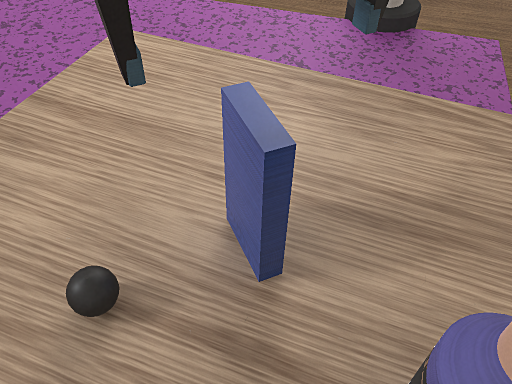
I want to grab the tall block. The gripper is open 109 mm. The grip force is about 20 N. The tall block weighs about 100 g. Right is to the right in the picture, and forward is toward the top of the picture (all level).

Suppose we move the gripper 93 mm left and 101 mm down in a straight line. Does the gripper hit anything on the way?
Yes
